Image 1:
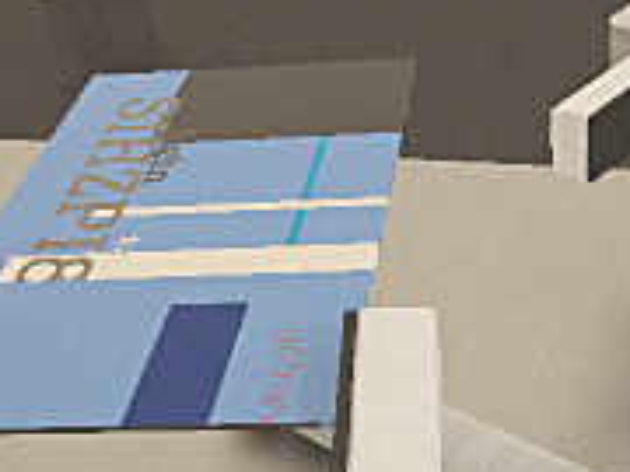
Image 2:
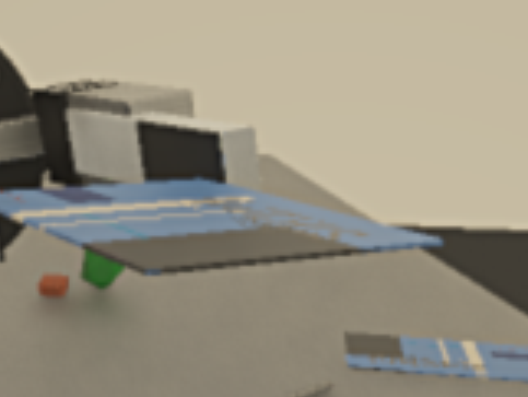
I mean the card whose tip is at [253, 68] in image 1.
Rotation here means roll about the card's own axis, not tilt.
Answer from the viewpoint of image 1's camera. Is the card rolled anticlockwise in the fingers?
yes
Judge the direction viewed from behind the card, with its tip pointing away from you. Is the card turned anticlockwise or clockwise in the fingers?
anticlockwise
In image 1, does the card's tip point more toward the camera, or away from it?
away
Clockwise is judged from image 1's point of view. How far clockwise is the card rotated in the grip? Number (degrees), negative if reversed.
-6
